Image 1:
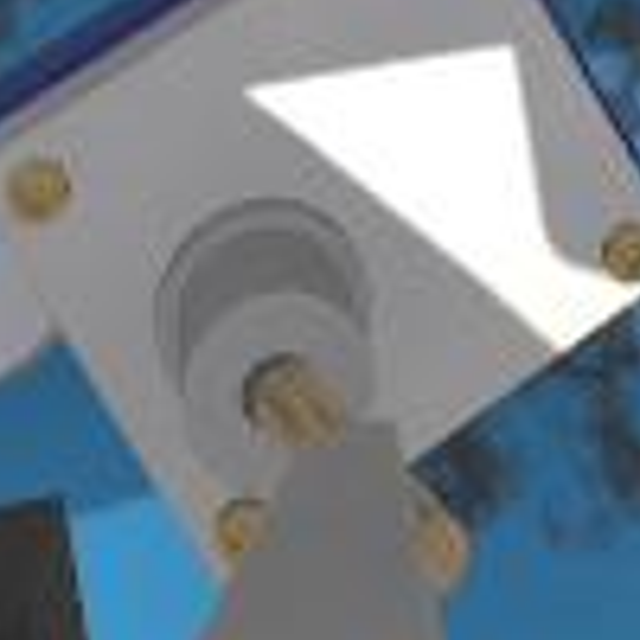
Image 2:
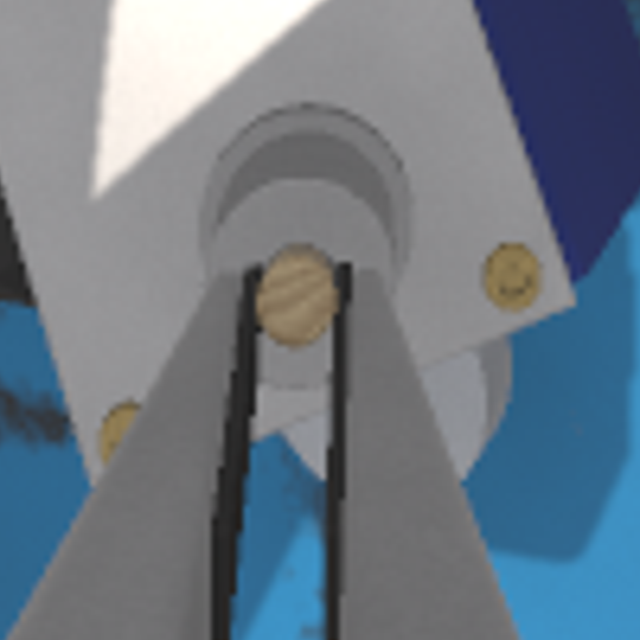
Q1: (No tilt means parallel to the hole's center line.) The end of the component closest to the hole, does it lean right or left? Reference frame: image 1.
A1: It leans left.
